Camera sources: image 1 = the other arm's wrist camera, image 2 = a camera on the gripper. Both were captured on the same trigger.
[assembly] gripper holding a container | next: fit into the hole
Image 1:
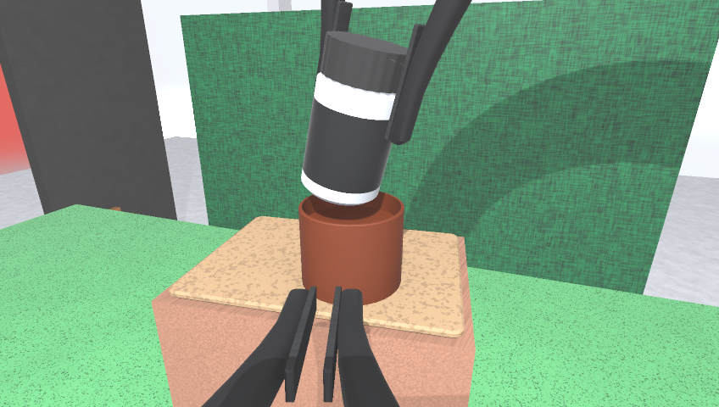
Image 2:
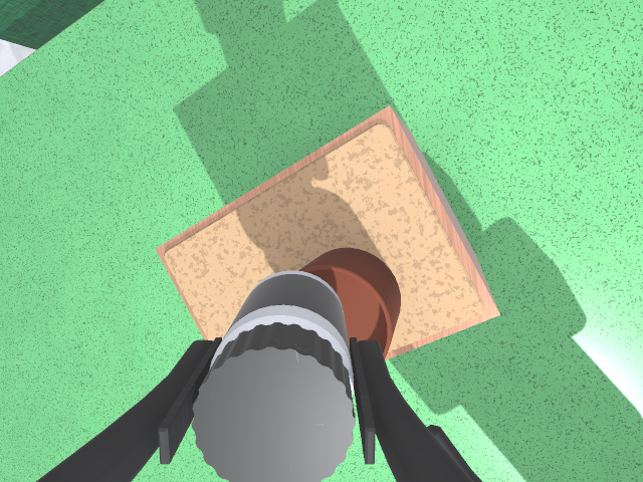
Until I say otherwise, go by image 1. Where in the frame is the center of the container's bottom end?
(339, 187)

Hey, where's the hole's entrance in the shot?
(351, 204)

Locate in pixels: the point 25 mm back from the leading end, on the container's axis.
(352, 128)

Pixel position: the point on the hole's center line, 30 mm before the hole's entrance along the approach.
(351, 124)

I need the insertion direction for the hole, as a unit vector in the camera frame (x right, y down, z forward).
[-0.01, 0.94, 0.33]

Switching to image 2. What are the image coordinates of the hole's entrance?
(327, 327)

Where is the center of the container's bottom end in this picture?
(293, 317)

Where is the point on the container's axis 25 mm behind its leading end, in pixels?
(287, 352)

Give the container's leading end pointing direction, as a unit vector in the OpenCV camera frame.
[0.00, -0.17, 0.99]

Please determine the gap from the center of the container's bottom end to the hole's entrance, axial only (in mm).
3.9

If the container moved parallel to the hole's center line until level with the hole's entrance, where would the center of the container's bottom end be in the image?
(297, 313)

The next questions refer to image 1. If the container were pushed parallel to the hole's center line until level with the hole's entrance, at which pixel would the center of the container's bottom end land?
(339, 196)

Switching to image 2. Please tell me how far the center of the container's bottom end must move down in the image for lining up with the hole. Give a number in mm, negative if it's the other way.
3.7

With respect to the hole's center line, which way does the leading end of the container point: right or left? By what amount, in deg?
16° left

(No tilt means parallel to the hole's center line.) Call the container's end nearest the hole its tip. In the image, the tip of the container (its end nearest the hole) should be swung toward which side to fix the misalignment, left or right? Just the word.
right

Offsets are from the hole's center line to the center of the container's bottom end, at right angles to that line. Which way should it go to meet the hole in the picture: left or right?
Right

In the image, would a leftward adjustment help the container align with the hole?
No
